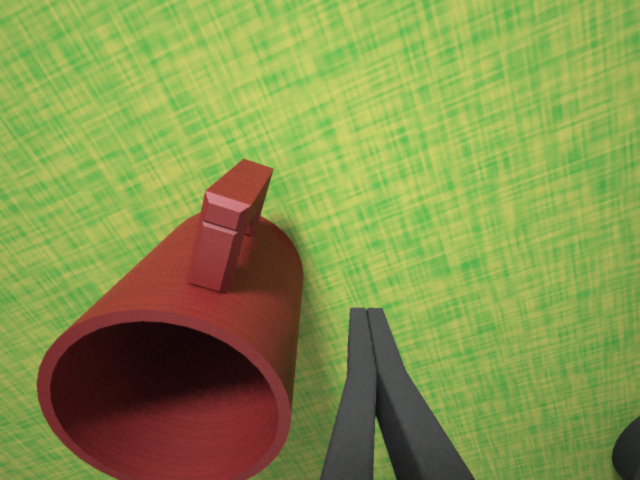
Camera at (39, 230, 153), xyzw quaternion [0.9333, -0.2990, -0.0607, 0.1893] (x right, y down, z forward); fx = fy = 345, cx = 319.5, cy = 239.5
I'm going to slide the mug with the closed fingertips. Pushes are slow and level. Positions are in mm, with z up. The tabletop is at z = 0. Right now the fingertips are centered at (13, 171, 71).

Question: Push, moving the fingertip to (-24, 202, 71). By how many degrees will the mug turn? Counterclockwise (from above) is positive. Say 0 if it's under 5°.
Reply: 20

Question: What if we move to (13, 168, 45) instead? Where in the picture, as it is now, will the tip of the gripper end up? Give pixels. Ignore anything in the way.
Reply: (361, 289)

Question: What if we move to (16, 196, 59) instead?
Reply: (321, 243)
